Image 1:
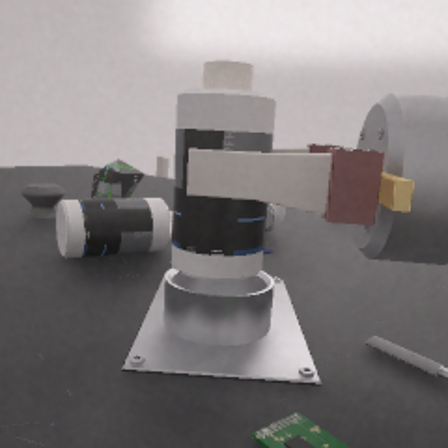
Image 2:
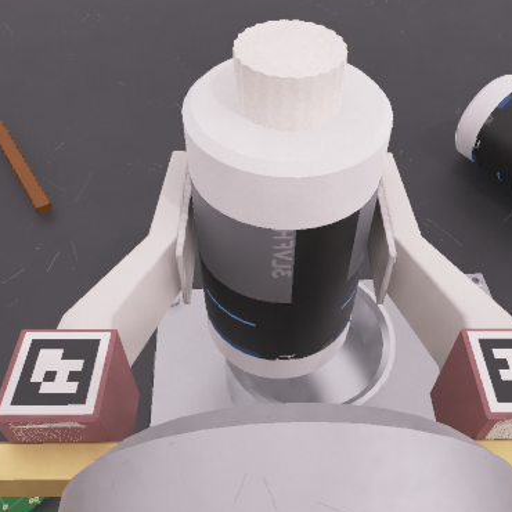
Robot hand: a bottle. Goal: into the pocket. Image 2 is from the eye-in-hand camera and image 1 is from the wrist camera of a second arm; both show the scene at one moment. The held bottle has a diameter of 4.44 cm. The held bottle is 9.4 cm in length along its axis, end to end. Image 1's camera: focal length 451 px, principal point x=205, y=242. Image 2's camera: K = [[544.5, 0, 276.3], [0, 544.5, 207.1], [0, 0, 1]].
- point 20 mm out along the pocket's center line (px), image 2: x=313, y=297
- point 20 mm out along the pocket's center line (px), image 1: x=221, y=239
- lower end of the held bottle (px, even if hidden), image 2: x=278, y=316
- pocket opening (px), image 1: x=219, y=277
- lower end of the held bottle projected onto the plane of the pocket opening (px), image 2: x=277, y=329
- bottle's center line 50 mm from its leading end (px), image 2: x=283, y=205
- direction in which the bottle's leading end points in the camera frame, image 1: [-0.05, 0.97, 0.24]
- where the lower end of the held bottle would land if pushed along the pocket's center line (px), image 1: x=215, y=283
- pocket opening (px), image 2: x=308, y=332
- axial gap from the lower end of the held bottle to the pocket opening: 7.9 mm
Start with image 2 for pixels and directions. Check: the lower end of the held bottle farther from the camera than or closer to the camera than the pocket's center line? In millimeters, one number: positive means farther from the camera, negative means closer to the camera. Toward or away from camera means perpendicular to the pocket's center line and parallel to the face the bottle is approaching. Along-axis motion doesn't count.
0.0
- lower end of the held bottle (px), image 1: x=216, y=268
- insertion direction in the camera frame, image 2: [-0.02, 0.70, 0.71]
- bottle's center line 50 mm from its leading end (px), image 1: x=222, y=164
